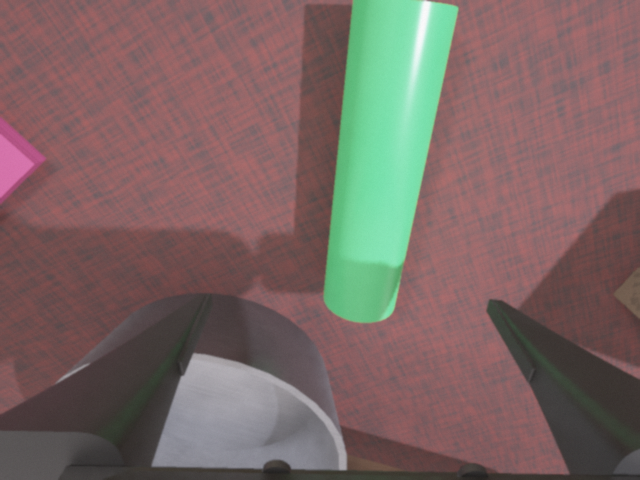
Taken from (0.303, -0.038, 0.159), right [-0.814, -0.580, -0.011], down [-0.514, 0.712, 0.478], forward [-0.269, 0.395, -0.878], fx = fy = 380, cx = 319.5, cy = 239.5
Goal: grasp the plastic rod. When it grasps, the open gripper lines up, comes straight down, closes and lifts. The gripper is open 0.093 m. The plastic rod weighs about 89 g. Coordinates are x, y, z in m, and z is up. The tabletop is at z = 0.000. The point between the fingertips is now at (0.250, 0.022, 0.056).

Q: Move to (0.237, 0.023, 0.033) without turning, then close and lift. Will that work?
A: No

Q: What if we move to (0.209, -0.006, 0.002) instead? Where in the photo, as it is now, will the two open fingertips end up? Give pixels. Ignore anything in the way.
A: (348, 230) and (550, 233)
